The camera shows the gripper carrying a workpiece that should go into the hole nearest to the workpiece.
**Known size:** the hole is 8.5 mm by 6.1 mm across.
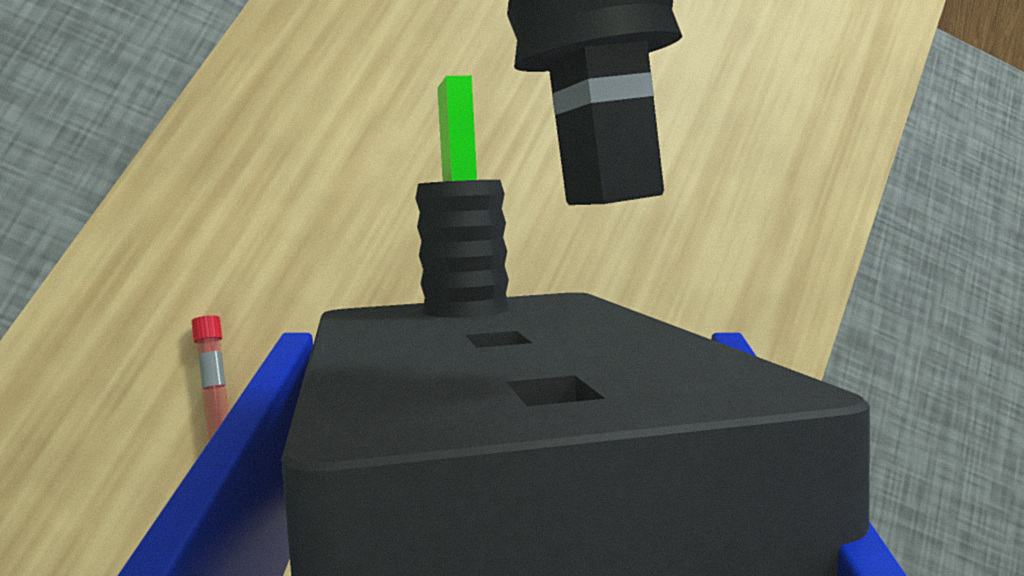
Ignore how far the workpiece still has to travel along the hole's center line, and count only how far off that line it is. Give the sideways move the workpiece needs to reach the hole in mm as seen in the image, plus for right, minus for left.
-5.3 mm
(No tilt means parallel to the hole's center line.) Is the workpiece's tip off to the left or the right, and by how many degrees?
The right, 5°
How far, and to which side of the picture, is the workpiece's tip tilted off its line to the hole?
5° to the right
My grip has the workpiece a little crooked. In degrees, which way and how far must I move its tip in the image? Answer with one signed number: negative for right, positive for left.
5°
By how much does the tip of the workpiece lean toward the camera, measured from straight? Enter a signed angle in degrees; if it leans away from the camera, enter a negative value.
-2°
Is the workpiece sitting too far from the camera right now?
Yes
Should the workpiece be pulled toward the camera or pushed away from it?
pulled
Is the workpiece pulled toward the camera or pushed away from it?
pushed
